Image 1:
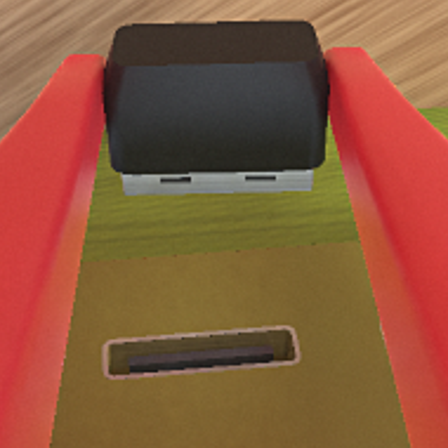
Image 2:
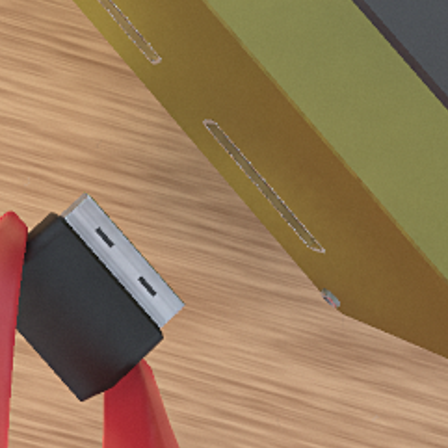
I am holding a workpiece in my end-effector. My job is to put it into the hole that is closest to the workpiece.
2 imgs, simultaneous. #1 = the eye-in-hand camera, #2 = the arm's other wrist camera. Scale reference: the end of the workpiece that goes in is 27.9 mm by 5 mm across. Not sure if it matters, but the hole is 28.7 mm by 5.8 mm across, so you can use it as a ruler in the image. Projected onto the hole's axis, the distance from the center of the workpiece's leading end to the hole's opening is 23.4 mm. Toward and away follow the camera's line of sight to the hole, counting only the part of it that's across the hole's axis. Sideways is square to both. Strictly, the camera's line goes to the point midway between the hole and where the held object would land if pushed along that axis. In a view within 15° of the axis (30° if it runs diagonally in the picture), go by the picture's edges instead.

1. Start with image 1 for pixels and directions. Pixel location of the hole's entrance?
[201, 352]

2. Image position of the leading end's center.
[217, 182]

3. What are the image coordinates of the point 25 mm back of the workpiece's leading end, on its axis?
[214, 50]

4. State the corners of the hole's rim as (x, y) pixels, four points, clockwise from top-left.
[107, 344], [290, 329], [297, 360], [108, 376]

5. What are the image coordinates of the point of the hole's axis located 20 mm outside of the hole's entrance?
[201, 267]

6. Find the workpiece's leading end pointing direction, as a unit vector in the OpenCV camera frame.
[0.03, 0.77, 0.63]

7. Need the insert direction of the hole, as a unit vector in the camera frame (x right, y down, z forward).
[0.01, 0.78, 0.63]

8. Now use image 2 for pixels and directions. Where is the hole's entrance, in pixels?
[262, 185]

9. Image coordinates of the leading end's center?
[134, 247]

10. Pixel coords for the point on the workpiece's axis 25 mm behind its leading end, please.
[37, 338]

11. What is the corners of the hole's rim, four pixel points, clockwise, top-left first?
[204, 124], [214, 122], [323, 250], [309, 246]

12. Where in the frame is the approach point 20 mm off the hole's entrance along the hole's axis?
[179, 260]

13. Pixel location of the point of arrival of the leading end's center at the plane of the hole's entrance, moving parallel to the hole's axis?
[225, 168]

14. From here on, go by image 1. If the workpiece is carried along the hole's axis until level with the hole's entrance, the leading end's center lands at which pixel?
[215, 282]

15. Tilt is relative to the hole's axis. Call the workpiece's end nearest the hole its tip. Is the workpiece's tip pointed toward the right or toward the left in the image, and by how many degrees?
Toward the right, 2°

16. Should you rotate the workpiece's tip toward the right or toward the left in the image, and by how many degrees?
Toward the left, 2°

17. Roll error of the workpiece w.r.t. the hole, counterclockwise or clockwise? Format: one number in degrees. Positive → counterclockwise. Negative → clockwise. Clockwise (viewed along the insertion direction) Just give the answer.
-5

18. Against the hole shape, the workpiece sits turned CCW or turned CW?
CW

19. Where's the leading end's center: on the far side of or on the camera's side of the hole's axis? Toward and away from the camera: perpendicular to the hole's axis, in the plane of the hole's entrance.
Far side
